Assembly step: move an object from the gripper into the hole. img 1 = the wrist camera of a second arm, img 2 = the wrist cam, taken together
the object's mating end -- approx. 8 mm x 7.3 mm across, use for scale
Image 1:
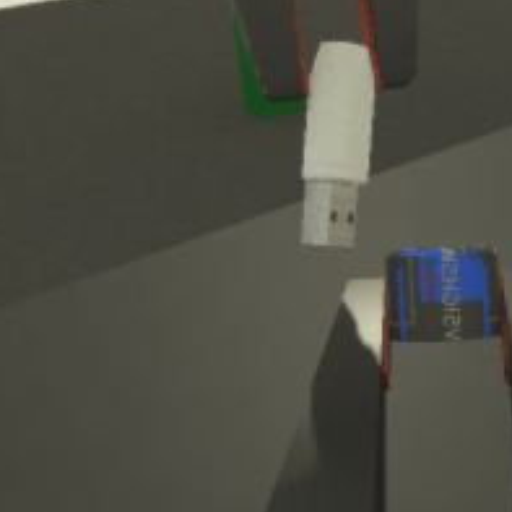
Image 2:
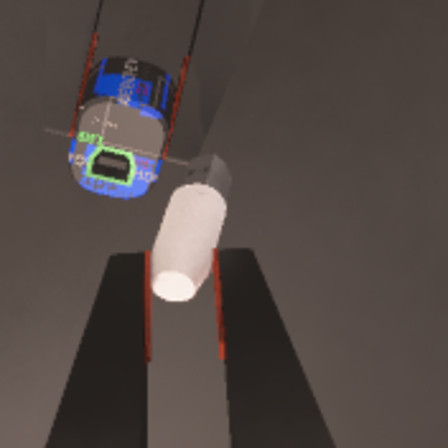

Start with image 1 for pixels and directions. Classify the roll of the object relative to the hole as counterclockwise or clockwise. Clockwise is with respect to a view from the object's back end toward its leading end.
counterclockwise
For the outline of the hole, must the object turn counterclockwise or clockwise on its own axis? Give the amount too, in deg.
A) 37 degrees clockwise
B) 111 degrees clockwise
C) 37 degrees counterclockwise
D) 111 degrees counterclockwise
A
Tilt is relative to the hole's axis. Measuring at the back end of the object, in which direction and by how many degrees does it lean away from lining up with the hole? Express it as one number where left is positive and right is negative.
-7°
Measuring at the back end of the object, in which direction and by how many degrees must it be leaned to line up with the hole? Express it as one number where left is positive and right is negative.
+7°
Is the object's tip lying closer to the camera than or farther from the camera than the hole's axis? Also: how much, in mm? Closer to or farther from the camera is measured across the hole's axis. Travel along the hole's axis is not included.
closer, 5.6 mm
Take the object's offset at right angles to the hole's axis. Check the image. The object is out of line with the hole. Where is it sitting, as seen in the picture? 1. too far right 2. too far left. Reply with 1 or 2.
2
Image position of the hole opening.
(444, 247)
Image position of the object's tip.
(330, 247)
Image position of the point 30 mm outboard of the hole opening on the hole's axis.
(436, 90)
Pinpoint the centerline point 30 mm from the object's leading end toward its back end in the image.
(342, 84)
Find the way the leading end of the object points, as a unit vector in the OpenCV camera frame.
[-0.08, 1.00, 0.04]
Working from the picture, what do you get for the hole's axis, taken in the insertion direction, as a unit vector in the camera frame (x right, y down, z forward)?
[0.05, 1.00, 0.05]
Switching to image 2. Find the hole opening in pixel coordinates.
(111, 165)
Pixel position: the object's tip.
(209, 167)
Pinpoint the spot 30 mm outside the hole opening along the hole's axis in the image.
(89, 262)
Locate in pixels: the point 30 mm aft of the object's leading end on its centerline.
(180, 262)
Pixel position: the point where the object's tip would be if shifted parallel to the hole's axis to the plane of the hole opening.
(210, 164)
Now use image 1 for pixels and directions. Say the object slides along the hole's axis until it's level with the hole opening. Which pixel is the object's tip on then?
(330, 253)
